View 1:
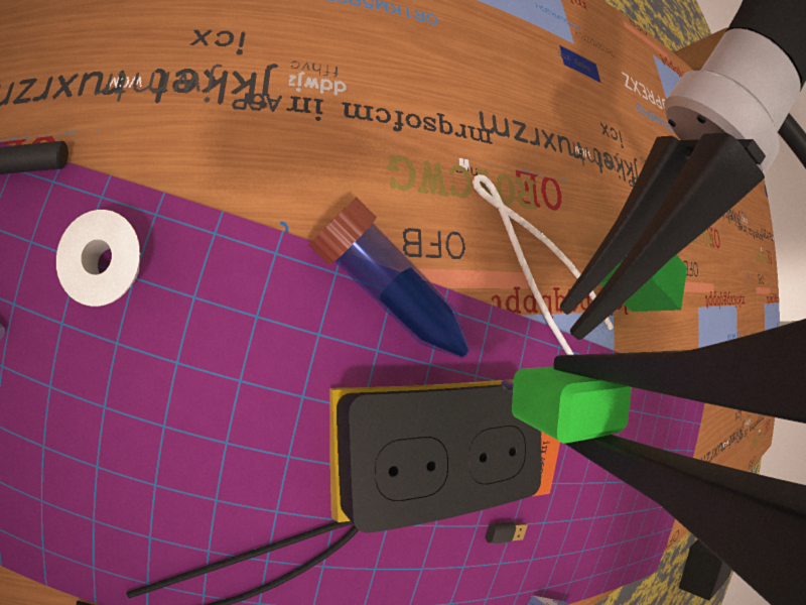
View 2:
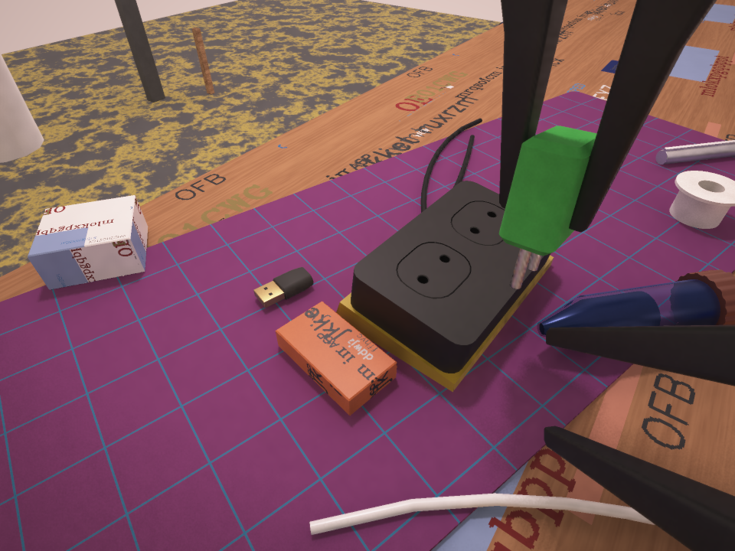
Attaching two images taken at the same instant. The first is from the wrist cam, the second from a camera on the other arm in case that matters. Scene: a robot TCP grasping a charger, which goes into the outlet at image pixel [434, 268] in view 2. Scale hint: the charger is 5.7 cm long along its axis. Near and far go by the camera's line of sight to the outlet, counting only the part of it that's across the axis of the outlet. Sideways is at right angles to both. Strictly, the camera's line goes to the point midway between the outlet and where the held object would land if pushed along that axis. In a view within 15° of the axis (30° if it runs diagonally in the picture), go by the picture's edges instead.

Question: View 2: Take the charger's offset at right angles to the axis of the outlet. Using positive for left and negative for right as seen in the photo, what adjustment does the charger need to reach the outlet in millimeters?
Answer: +37 mm

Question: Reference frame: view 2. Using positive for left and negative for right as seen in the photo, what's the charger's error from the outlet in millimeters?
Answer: -37 mm

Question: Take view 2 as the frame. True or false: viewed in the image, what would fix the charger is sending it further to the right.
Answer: False

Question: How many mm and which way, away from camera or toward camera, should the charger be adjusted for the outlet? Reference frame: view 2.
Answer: 9 mm away from the camera.

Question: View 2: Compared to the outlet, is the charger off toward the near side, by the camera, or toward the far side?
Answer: Toward the near side, 9 mm.

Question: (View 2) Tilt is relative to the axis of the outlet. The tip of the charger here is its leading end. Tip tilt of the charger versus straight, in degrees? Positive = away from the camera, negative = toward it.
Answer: -13.6°

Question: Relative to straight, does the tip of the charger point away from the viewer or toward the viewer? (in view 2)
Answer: toward

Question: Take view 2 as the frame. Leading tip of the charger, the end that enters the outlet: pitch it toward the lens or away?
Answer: Away

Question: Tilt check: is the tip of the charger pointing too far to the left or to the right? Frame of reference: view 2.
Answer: right
